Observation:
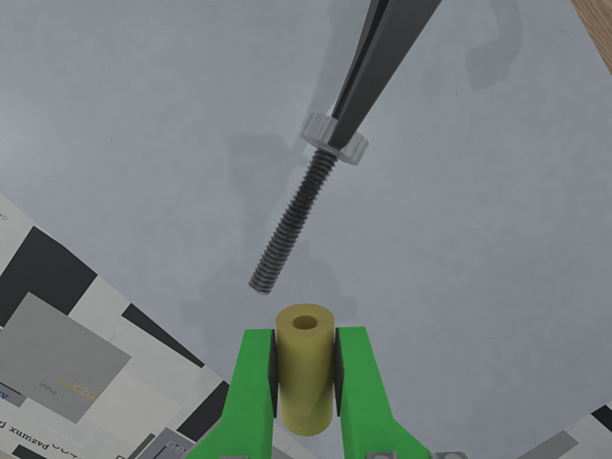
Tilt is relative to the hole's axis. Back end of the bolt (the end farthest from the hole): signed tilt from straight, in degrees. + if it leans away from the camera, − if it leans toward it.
7°
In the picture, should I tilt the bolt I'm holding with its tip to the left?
No
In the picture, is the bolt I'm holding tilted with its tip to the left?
Yes
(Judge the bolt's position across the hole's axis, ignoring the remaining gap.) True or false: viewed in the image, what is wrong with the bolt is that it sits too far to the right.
False
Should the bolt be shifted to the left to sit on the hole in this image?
No
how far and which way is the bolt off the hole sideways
14 mm left
